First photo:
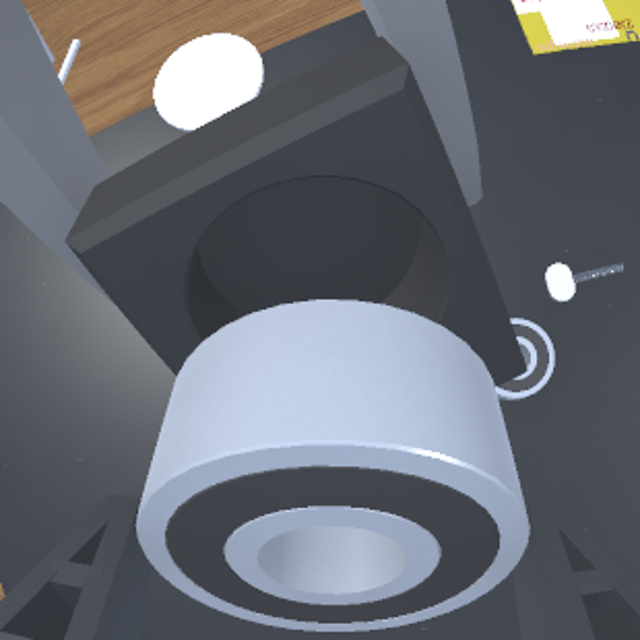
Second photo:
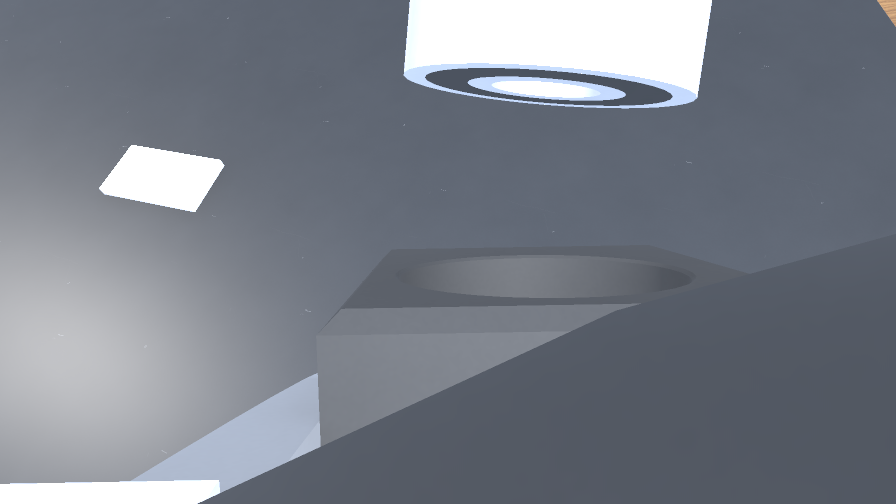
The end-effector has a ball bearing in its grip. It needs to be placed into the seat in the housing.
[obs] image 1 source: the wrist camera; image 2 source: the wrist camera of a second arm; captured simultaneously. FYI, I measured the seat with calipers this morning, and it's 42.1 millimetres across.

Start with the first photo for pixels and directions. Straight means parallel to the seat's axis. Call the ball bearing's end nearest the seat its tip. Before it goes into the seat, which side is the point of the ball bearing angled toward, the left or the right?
It's angled toward the right.

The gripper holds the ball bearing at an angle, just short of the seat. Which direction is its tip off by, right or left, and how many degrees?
Right, 7 degrees

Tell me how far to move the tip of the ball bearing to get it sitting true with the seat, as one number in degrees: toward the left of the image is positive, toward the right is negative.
7°

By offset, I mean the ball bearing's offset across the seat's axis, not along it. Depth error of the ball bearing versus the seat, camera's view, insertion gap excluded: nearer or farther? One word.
farther

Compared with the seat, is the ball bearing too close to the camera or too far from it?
Too far

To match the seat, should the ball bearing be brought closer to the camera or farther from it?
Closer
